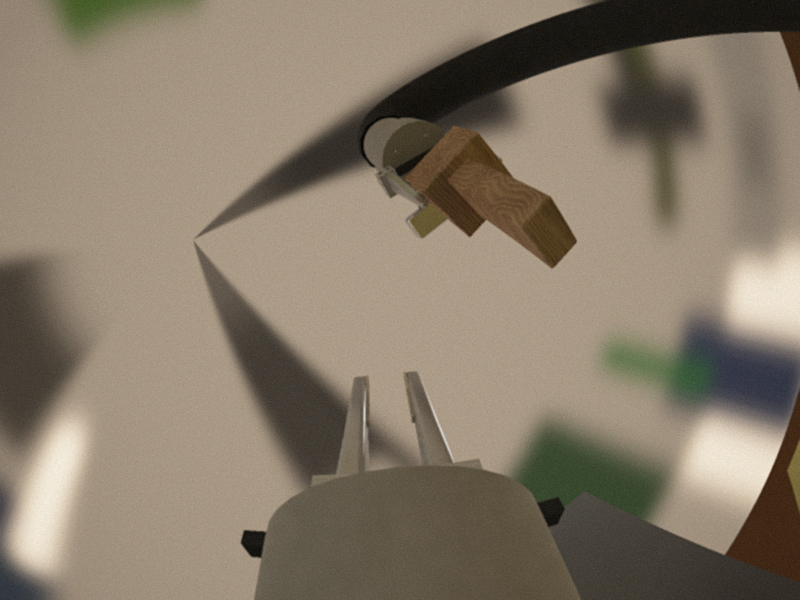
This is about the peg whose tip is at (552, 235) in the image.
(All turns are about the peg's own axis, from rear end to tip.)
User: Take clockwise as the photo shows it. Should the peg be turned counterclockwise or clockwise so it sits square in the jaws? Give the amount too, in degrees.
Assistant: 18.8 degrees clockwise
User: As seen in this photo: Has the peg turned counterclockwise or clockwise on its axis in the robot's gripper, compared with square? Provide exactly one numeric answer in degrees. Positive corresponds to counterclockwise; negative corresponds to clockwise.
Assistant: 18.8
